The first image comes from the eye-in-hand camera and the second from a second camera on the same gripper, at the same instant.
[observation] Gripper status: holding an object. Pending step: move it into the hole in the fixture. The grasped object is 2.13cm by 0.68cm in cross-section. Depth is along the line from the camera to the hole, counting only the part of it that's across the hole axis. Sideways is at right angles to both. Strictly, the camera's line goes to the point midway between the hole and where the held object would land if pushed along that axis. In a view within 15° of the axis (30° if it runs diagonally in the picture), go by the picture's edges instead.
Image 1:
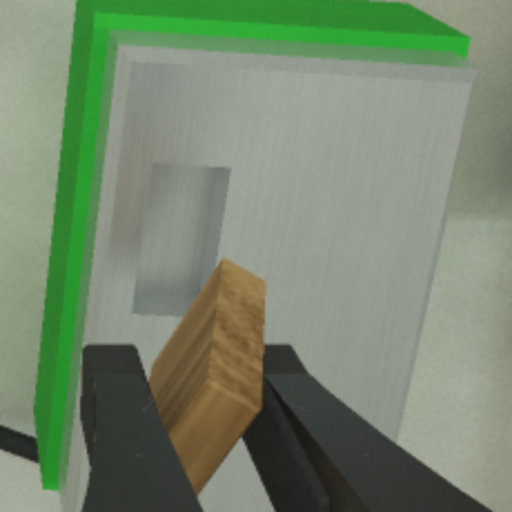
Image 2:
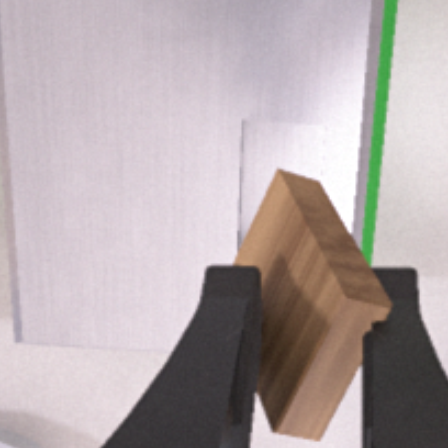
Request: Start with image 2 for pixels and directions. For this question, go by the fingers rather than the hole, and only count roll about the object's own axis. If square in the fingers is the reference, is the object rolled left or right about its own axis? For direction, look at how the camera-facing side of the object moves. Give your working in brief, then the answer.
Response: Across its tip, its midline runs from (239, 296) to (298, 173)
Square in the fingers, that would run from (270, 297) to (266, 170)
So it's rolled about 26° right
So: right

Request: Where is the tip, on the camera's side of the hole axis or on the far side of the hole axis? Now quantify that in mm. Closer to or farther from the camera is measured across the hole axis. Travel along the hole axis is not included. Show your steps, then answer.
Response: Image 2: tip at (268, 236), hole at (279, 201)
Image 1: tip at (207, 322), hole at (180, 242)
Let g be the gap along the axis, d the offset away from image 2's camera, and s the offset to the right in image 2
s ≈ -1.1 mm
In image 2 it looks 5.1 mm out along the axis: 0.48 g + 0.88 d + 0.01 s = 5.1
In image 1 it looks 12.2 mm out along the axis: 0.48 g - 0.74 d - 0.47 s = 12.2
Solving: g = 18.1 mm, d = -4.1 mm
So: camera's side, 4.1 mm

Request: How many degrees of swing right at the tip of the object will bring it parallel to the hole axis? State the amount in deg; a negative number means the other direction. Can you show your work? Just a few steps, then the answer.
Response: Tip at (268, 236)
30 mm back along its center line: (324, 356)
If it were straight, that would be at (253, 358)
The difference has a component of 71.1 px right
At about 8.11 px/mm, that's 71.1 / 8.11 = 8.8 mm
Its back end leans asin(8.8 / 30) = 17° that way, so its tip points left
So: 17

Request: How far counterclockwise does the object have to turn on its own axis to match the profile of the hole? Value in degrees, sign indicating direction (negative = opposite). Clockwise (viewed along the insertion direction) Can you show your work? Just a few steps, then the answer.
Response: Across its tip, its midline runs from (239, 296) to (298, 173)
Matched to the hole, that would run from (265, 298) to (271, 170)
So it's rolled about 21° clockwise
So: 21
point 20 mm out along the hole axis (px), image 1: (208, 304)
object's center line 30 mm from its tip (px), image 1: (190, 443)
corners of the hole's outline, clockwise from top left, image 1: (151, 162), (231, 167), (207, 318), (131, 313)
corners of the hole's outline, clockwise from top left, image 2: (241, 119), (325, 125), (314, 277), (236, 272)
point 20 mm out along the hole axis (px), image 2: (272, 267)
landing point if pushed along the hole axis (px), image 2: (275, 178)
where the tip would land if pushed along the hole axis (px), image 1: (182, 265)
